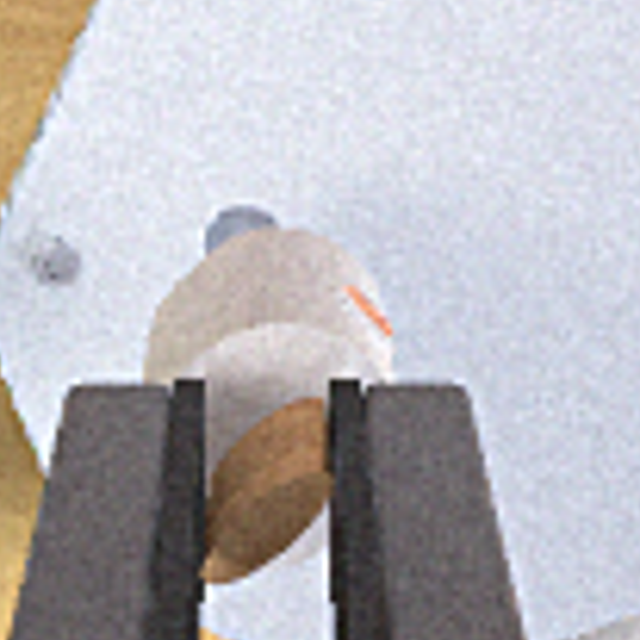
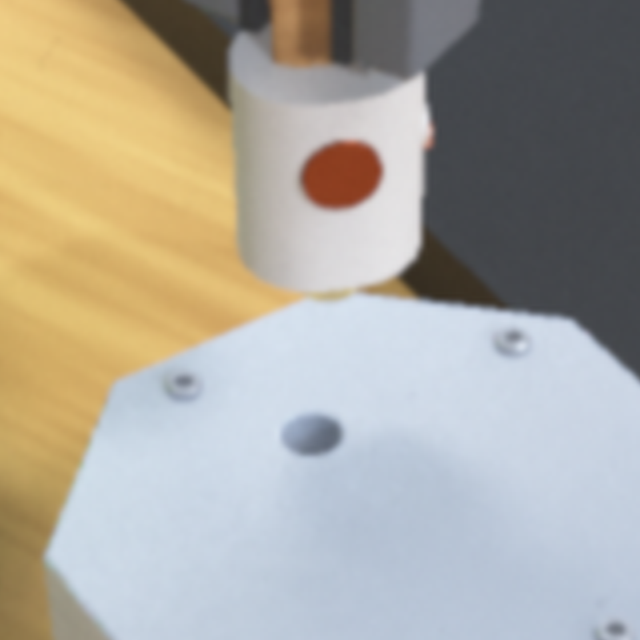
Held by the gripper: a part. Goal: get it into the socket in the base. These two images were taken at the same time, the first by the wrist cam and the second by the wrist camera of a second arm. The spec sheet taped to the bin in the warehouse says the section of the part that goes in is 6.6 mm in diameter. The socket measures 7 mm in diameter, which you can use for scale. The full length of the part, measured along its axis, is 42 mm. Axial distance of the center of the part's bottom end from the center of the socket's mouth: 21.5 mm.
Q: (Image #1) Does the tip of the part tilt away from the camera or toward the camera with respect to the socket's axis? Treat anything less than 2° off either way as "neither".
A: neither
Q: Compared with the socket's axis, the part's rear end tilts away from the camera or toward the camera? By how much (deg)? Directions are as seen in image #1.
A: 1° away
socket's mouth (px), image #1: (242, 246)
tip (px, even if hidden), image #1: (265, 315)
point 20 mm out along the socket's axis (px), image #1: (240, 317)
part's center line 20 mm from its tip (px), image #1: (266, 406)
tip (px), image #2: (328, 283)
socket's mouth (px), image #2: (311, 432)
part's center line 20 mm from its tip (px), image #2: (327, 126)
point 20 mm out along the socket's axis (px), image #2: (309, 291)
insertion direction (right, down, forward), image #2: [0.05, 0.64, 0.77]
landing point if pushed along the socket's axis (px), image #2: (328, 435)
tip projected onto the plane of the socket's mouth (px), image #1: (265, 238)
